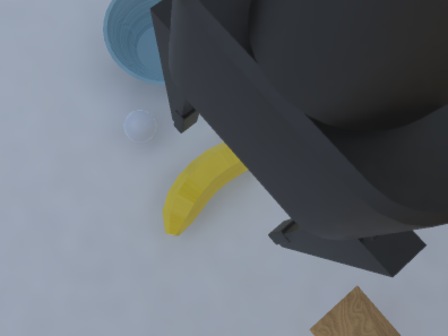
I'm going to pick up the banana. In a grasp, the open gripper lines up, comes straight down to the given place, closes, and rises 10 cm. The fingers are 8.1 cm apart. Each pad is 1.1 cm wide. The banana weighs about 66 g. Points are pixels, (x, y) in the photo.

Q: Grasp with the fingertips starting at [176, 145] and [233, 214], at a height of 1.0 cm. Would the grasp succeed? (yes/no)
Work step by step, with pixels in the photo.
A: Way in: clear.
The fingers overlap it by 2.0 cm from their tips.
Width at the pads: 3.5 cm
Once gripped, the pads press on it about 5° from head-on.
Weight: about 66 g
Center of mass: [208, 178], 0.4 cm horizontally from the middle of where it's gripped
The pads can hold that.
Answer: yes
